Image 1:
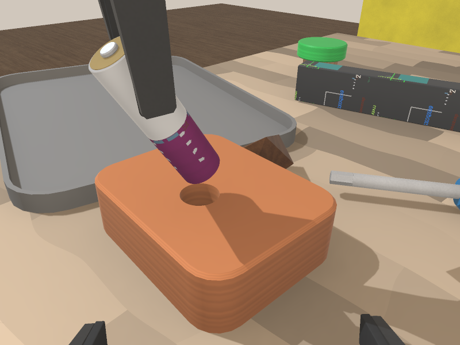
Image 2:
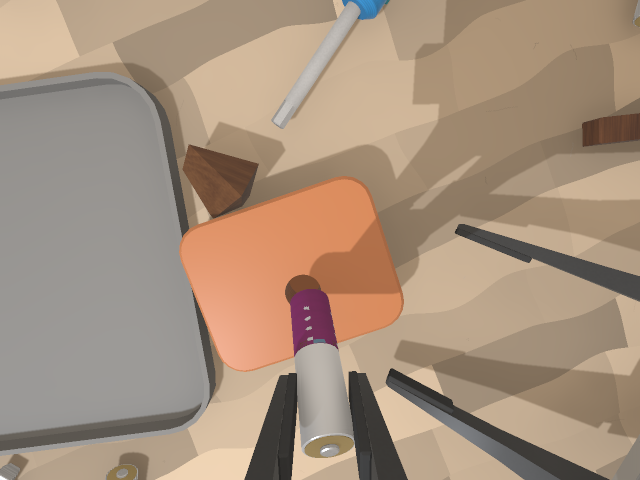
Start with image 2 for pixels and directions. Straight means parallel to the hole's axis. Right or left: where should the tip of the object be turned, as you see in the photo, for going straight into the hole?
right
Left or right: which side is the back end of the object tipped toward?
Right
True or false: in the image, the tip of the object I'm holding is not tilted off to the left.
False
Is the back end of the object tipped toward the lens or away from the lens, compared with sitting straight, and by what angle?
Away from the lens, 30°
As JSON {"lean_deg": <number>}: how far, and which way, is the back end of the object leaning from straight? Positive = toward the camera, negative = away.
{"lean_deg": -30}
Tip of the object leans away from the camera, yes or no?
No
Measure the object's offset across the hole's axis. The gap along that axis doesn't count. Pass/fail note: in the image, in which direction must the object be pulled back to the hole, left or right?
Left
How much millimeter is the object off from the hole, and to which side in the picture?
3 mm to the right
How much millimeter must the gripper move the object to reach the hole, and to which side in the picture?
3 mm to the left
